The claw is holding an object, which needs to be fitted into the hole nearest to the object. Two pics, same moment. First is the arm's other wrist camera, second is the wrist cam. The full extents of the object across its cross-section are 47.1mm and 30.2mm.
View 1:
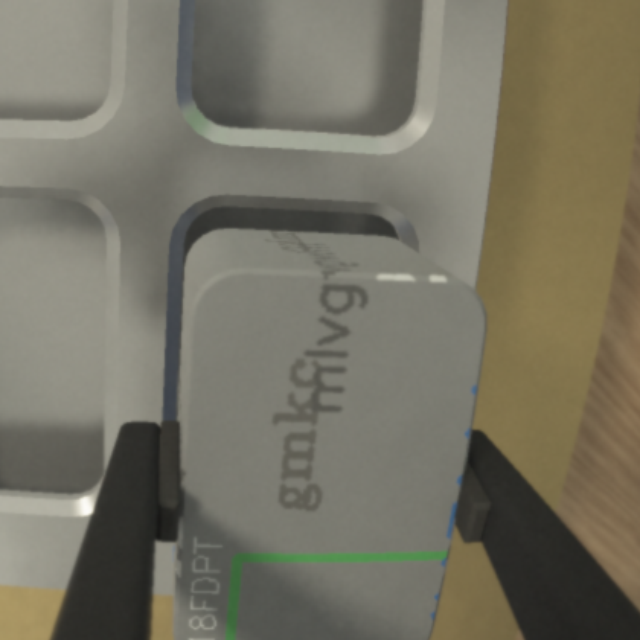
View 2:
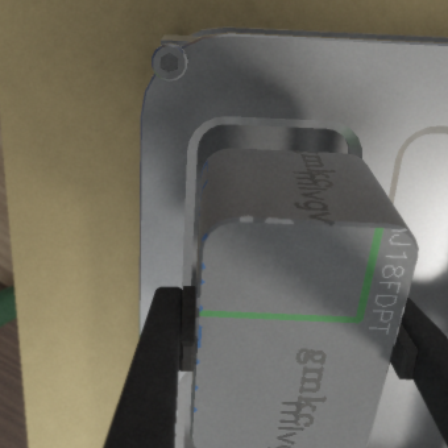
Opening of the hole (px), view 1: (285, 375)
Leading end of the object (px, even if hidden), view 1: (292, 408)
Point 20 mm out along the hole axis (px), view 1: (304, 442)
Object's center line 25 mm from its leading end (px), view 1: (324, 493)
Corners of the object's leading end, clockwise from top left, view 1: (189, 230), (417, 241), (376, 556), (174, 555)
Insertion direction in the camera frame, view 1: [0.00, -0.31, 0.95]
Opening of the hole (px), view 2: (266, 239)
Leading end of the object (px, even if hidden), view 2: (274, 262)
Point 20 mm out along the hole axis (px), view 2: (279, 287)
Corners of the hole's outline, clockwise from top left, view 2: (198, 125), (356, 132), (324, 336), (189, 331)
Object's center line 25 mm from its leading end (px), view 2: (292, 353)
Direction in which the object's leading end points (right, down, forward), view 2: [0.01, -0.45, 0.89]
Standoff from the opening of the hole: 10.6 mm
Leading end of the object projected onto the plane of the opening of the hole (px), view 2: (268, 239)
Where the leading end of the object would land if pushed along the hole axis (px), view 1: (283, 375)

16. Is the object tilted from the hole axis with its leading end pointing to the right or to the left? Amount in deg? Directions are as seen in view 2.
Right, 2 degrees

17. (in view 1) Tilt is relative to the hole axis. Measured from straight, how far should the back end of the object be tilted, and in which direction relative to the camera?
5°, away from the camera
